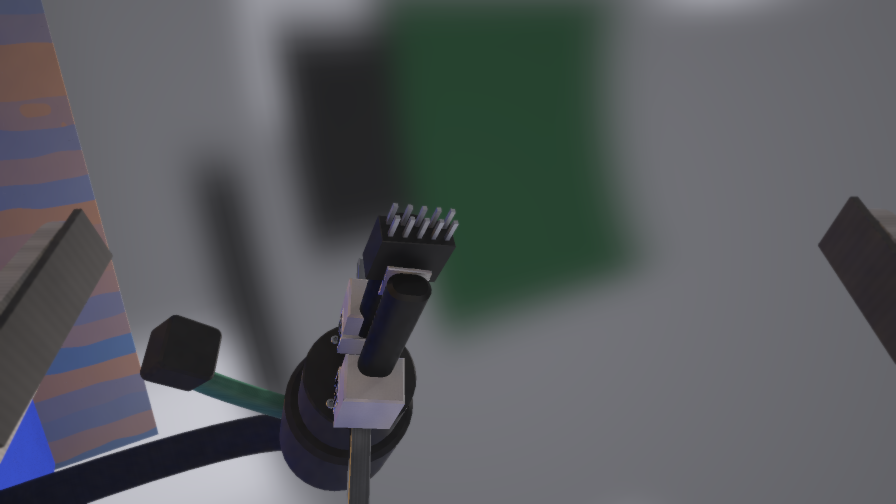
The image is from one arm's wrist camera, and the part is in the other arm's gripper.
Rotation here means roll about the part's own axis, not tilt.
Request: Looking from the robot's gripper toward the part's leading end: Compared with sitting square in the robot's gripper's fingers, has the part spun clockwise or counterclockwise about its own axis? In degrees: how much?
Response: Clockwise, 7°

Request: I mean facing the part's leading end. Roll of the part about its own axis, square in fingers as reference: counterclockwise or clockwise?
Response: Counterclockwise

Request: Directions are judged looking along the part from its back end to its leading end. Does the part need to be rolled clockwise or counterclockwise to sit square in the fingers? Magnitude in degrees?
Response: Counterclockwise, 7°
